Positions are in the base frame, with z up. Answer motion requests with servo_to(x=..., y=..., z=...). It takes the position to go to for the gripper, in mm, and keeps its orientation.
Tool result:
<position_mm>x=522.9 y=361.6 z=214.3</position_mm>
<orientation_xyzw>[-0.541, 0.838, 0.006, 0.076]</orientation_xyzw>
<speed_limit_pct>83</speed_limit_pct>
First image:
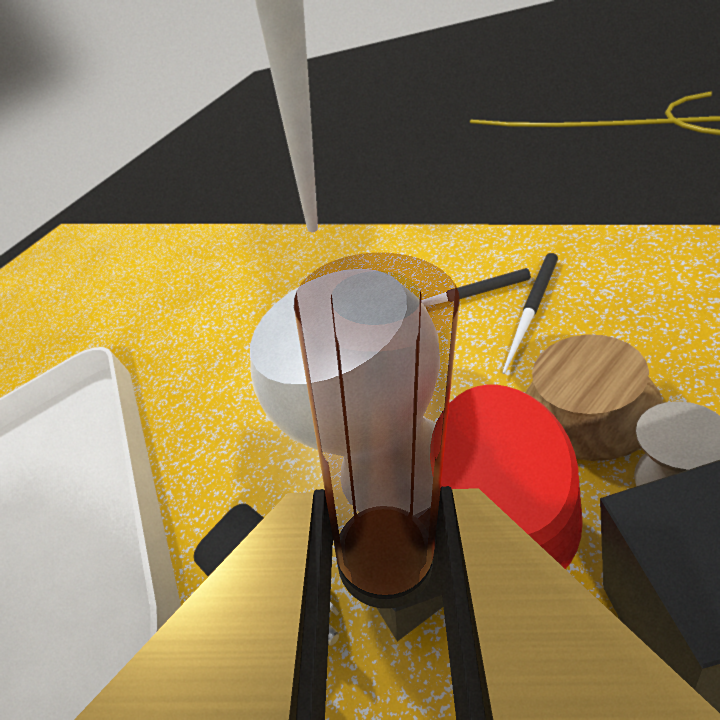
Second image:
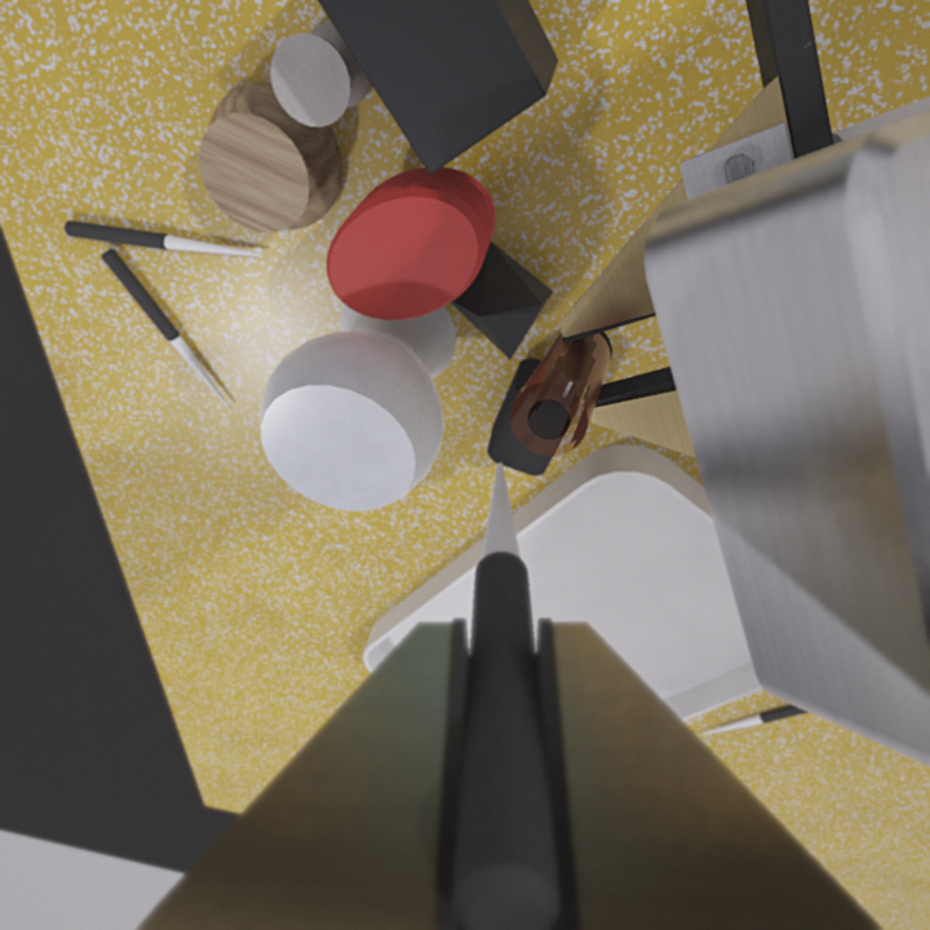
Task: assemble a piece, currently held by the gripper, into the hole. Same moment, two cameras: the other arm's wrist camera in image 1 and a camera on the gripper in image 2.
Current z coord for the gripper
214.3 mm
